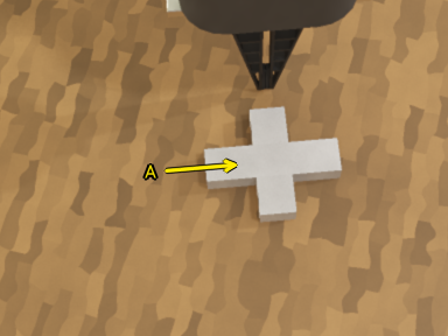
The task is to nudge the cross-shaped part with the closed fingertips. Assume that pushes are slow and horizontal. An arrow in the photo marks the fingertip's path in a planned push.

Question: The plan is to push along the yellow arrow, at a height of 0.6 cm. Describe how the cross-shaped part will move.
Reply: It slides along with almost no turn.
